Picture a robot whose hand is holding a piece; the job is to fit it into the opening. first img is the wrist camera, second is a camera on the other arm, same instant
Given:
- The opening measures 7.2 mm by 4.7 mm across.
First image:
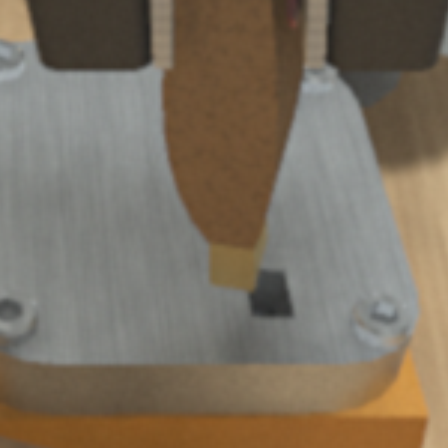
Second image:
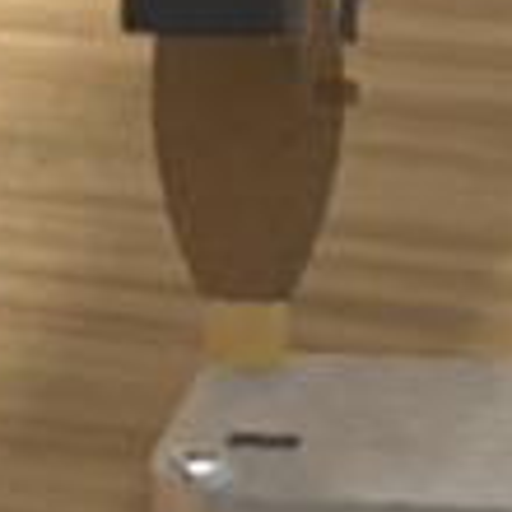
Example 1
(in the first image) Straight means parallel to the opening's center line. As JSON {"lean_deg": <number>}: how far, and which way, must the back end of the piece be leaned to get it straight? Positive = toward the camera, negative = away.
{"lean_deg": -3}

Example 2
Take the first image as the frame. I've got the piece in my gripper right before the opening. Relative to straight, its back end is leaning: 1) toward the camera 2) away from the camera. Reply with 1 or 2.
1

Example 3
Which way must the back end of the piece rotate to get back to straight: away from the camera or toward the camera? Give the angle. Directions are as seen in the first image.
Away from the camera, 3°

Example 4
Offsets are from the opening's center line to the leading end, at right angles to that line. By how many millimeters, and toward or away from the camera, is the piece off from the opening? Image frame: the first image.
3.8 mm toward the camera.

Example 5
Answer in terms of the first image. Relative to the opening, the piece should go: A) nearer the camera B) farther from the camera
B

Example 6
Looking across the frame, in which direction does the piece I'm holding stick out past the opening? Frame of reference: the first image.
To the left.

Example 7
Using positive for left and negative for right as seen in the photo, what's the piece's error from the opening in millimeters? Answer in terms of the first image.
+3.7 mm

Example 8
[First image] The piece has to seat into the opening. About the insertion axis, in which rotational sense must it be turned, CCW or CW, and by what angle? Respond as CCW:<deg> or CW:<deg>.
CCW:20

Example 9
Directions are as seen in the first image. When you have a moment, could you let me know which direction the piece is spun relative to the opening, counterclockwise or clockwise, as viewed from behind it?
Clockwise

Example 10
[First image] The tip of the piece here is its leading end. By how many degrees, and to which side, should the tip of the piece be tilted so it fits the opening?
9° to the left
